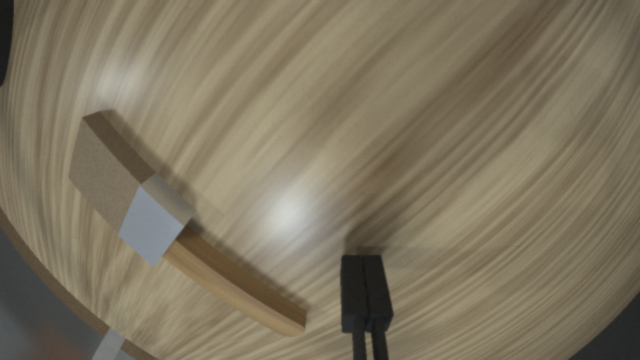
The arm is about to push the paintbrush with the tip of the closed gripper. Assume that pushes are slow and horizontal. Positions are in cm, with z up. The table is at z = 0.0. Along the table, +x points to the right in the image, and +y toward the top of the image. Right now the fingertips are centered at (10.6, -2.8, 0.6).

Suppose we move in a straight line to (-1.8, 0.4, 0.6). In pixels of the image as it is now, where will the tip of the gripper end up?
(111, 192)

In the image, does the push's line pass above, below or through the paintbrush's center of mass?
Above it

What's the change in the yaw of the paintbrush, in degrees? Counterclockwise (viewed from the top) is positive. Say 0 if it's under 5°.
30

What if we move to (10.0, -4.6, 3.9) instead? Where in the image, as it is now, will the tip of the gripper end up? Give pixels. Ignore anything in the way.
(346, 350)

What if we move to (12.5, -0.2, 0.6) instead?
(413, 216)

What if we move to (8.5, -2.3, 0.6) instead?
(312, 256)
